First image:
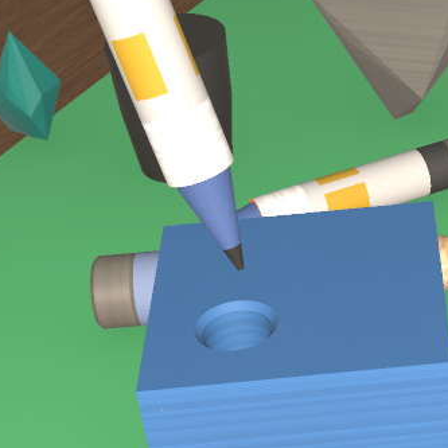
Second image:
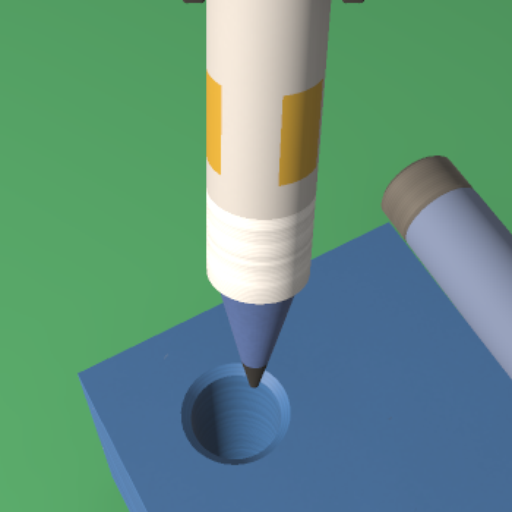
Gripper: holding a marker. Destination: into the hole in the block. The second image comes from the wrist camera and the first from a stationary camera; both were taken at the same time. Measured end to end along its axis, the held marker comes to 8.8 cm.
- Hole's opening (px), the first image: (236, 325)
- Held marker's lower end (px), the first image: (241, 268)
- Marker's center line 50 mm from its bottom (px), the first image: (145, 36)
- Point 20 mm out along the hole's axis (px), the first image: (221, 242)
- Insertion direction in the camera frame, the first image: [0.08, 0.85, 0.53]
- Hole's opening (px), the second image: (235, 412)
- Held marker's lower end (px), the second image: (254, 384)
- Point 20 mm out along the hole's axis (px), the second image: (231, 350)
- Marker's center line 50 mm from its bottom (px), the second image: (265, 81)
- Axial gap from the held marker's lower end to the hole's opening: 12.1 mm
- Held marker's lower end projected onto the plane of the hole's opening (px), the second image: (255, 419)
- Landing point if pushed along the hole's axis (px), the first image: (249, 317)

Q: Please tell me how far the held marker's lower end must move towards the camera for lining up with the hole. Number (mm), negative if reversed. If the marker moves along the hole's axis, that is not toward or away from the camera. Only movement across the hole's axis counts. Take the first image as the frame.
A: 1.6

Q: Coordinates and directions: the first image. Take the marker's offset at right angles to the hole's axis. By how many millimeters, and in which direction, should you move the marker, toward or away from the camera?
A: 1.6 mm toward the camera

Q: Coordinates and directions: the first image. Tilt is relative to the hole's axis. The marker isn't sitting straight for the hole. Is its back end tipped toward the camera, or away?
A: Away

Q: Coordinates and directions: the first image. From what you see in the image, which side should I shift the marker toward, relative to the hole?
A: The left

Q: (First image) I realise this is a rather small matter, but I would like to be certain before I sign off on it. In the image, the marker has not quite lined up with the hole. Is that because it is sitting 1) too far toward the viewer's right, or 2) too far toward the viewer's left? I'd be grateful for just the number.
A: 1

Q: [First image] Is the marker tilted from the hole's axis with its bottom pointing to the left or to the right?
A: Right

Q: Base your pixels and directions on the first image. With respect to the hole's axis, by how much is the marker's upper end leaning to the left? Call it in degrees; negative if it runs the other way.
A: 12

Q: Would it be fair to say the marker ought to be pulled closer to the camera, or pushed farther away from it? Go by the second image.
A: pushed
